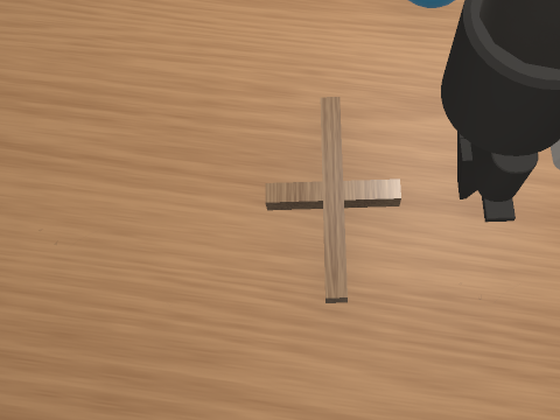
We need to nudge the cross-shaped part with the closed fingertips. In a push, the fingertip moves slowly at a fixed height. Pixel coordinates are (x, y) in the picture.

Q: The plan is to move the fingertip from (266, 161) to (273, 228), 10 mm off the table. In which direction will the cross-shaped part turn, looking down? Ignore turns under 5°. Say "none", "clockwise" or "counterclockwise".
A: counterclockwise
